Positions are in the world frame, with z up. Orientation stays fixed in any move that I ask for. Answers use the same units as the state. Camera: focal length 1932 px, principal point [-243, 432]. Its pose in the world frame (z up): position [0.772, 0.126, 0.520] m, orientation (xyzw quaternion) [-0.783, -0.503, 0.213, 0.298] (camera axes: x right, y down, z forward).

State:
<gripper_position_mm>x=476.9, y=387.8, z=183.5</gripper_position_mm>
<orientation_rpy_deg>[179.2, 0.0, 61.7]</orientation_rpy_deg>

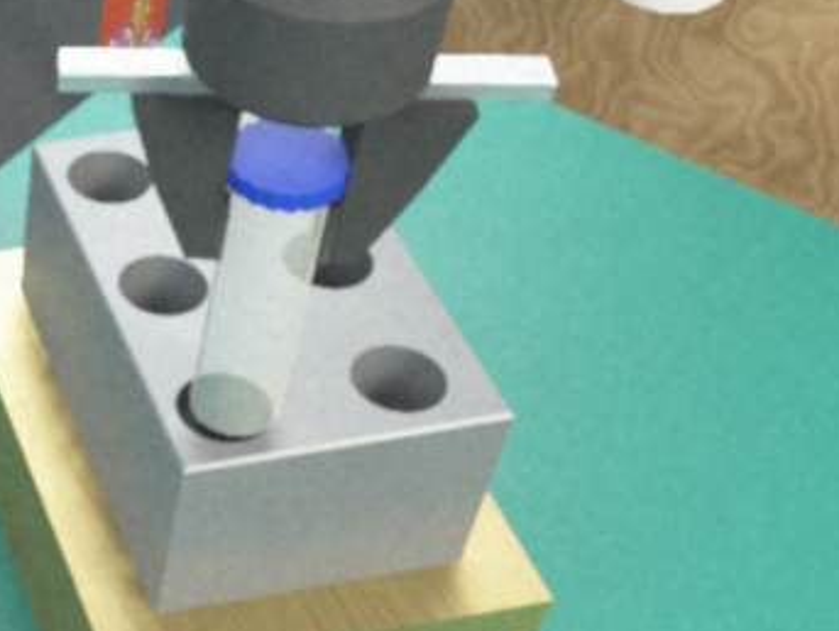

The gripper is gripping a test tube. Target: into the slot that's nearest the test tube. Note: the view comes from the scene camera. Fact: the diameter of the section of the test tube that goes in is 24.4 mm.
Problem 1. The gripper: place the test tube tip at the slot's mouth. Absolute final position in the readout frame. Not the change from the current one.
x=473.2, y=387.5, z=179.8

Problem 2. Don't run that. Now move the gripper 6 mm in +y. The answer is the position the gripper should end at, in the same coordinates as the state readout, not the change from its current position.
x=476.9, y=393.8, z=183.5
